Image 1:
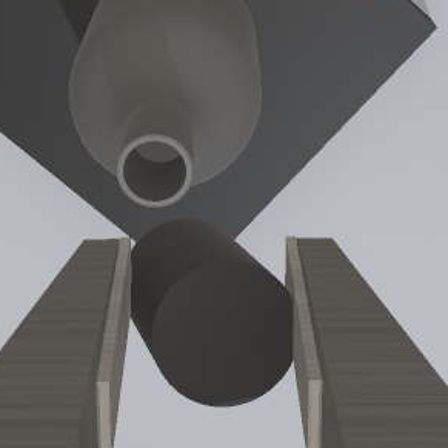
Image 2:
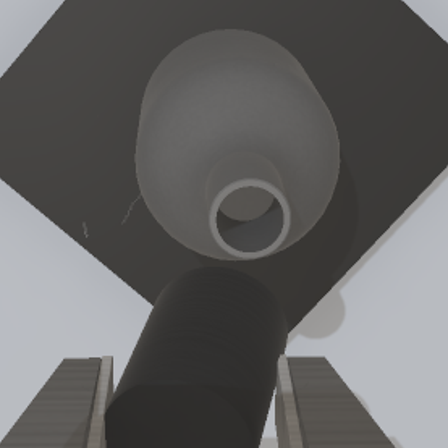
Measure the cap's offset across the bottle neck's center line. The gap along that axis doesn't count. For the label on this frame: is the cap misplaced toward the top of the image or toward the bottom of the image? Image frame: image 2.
Bottom

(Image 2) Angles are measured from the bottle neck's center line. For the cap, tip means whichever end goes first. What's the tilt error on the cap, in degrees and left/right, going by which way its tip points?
11° right

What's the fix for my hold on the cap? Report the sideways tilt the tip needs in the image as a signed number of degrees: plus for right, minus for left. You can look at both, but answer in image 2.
-11°

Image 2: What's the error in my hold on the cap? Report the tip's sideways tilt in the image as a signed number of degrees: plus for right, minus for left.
11°

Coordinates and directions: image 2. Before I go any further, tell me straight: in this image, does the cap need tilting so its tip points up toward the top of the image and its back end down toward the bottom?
No

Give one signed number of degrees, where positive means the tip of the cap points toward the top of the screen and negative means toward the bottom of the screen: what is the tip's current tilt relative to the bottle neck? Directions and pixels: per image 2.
10

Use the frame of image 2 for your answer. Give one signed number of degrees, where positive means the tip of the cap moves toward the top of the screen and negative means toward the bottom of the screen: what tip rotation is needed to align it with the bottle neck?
-10

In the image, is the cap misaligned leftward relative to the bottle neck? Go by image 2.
Yes
